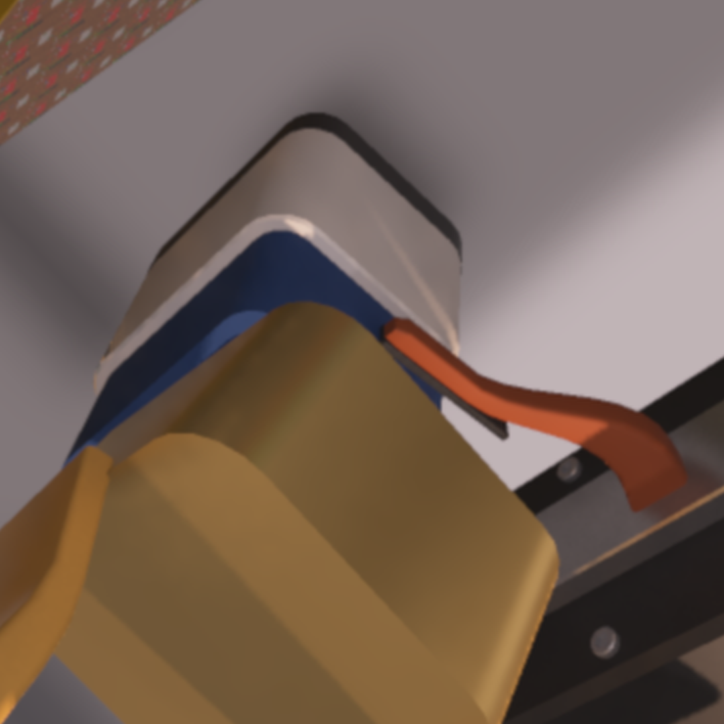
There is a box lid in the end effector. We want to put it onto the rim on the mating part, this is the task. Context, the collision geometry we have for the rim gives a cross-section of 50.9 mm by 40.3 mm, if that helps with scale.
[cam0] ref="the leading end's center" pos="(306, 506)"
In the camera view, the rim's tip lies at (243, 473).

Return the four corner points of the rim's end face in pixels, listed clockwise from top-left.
(45, 479), (252, 295), (456, 467), (235, 616)

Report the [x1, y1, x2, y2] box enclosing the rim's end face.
[45, 295, 456, 616]

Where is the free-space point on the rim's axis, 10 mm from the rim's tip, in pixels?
(229, 520)

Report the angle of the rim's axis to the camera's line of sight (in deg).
43°

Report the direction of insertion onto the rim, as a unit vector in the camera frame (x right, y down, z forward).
[0.13, -0.53, 0.84]

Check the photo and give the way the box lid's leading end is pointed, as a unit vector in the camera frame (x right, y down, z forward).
[0.45, -0.52, 0.73]

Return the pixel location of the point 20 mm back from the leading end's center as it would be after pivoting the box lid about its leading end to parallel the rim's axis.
(281, 632)

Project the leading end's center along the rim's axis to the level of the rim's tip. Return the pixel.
(326, 407)

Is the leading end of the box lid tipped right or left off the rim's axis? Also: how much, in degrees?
Right, 18°

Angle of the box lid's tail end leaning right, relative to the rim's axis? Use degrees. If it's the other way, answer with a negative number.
-18

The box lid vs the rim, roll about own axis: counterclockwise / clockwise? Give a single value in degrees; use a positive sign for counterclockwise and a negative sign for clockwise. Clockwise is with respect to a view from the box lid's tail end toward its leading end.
0

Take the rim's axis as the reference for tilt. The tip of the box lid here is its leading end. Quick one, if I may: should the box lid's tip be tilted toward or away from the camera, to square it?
Away

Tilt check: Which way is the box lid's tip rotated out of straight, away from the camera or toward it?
The tip is rotated 7° toward the camera.

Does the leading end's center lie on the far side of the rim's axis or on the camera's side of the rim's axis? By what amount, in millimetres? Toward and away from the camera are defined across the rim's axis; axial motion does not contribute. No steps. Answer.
Camera's side, 16.4 mm

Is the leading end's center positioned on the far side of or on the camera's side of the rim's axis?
Camera's side

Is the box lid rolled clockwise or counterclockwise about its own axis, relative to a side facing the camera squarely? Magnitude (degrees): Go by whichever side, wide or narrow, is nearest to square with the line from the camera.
Clockwise, 19°

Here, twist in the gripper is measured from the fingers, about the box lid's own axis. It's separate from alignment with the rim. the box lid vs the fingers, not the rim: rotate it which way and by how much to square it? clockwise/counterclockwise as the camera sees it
clockwise, 3°

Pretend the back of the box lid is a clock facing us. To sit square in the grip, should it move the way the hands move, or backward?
It should move the way the hands move, 3°.
